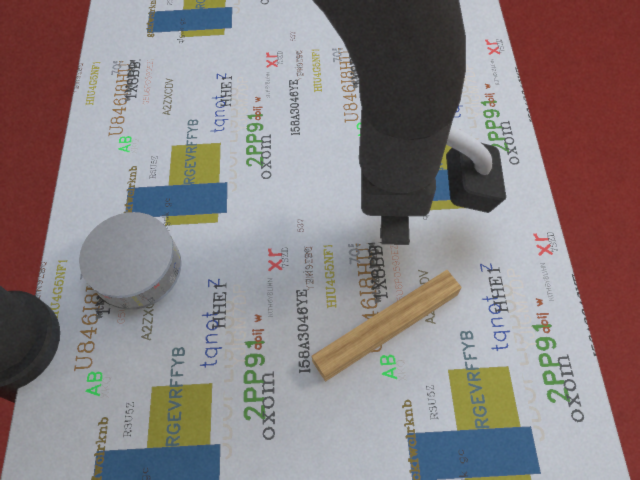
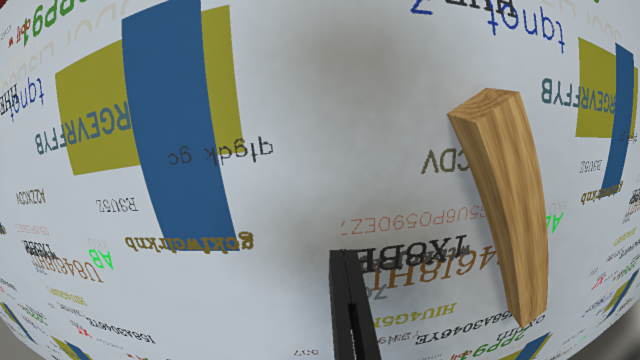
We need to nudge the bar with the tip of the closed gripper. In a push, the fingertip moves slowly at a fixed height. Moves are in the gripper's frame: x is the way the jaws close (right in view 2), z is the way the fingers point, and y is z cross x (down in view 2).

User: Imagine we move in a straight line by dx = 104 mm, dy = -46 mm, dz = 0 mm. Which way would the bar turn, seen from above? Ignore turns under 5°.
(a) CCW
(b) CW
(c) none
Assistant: b
